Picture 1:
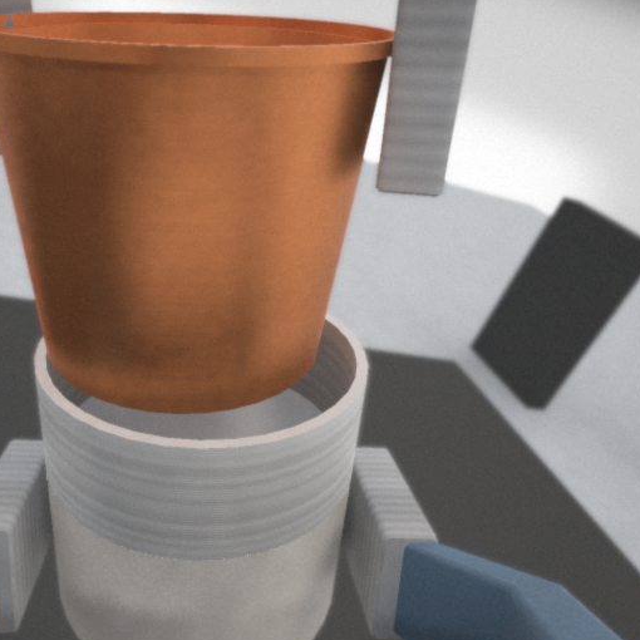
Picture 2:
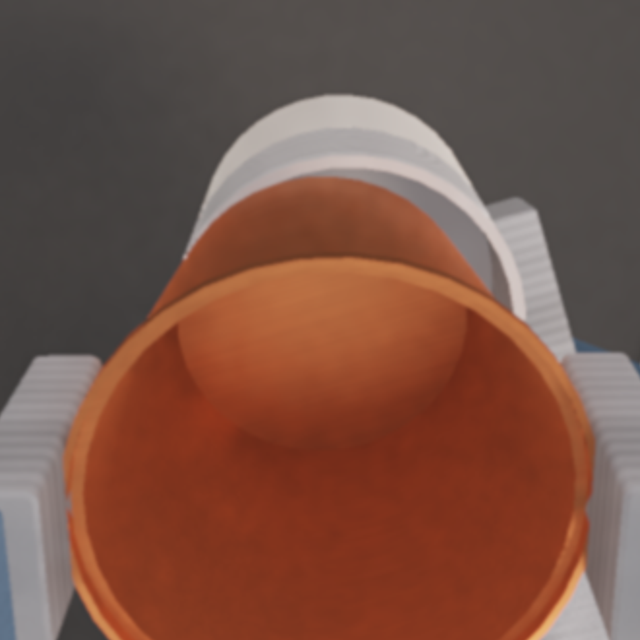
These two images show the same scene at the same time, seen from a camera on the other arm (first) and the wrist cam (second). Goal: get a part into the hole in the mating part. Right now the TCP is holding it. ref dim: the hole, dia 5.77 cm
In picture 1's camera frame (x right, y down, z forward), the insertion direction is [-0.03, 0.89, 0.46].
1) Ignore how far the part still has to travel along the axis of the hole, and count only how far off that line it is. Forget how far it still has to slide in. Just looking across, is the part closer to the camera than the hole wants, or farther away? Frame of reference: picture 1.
farther away

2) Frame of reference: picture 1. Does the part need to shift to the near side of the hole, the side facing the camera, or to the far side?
near

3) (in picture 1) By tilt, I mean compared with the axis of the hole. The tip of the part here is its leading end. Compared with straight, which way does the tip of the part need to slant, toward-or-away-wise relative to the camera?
Toward the camera

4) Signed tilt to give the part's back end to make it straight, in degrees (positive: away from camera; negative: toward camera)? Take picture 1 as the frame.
+2°

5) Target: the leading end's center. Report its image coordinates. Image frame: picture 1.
[183, 333]

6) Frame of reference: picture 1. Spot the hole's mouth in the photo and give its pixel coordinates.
[202, 346]

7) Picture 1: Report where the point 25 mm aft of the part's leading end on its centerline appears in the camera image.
[184, 209]

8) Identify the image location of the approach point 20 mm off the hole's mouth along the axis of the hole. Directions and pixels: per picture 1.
[204, 246]

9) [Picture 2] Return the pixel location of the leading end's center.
[323, 319]

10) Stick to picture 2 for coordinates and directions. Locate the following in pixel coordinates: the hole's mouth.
[348, 328]

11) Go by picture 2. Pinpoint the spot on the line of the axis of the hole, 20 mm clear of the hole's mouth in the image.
[353, 380]

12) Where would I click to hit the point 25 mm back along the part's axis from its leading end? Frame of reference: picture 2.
[326, 391]

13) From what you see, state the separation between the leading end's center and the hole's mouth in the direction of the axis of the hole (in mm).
0.9

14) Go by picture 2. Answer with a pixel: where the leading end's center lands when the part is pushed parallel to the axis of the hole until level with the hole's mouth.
[323, 317]

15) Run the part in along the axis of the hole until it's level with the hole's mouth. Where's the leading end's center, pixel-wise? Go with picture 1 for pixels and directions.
[183, 338]

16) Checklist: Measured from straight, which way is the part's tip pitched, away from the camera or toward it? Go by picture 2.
The tip is pitched 2° toward the camera.

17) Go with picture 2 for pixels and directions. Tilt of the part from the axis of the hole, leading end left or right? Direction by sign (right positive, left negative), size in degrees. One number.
0
